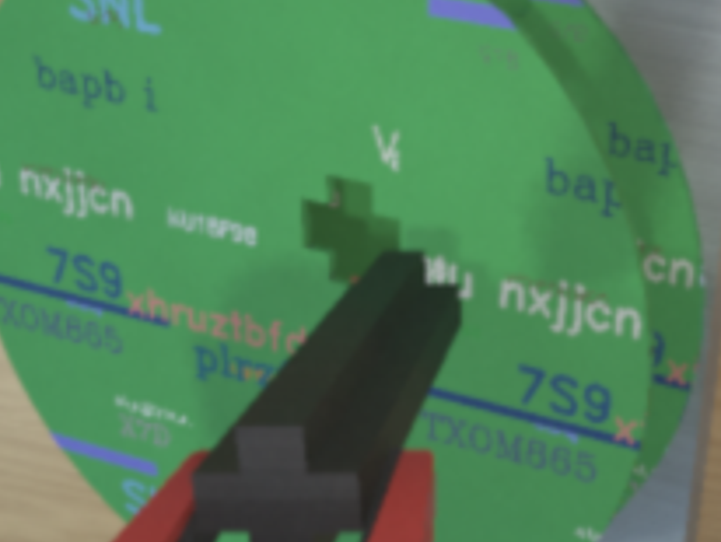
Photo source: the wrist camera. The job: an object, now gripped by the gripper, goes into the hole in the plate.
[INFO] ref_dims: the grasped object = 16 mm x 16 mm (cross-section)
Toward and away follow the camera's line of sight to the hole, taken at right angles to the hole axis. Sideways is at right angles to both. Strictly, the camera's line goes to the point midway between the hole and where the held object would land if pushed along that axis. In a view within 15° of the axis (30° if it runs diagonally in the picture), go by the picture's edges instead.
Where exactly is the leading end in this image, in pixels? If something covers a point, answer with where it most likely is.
[407, 303]

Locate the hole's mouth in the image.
[350, 233]

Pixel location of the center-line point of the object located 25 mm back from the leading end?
[374, 353]

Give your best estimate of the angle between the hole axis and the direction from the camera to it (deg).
38

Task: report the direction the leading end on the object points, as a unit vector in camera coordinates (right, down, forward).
[0.00, -0.36, 0.93]

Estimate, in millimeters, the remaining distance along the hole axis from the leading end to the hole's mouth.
14.1 mm

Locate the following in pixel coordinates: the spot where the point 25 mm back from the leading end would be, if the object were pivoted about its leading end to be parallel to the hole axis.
[311, 364]

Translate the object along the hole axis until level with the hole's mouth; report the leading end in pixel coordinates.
[453, 274]

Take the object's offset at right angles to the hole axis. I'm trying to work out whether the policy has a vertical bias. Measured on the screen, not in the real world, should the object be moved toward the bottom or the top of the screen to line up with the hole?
Top

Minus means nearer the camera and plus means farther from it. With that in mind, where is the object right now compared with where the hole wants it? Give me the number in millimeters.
-13.2 mm

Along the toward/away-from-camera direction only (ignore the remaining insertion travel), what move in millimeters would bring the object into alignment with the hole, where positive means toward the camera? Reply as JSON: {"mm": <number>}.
{"mm": -13.2}

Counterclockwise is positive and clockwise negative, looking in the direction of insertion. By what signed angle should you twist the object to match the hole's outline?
-6°

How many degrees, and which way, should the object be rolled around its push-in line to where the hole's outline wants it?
6° clockwise.

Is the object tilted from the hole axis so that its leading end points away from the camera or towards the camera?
Away
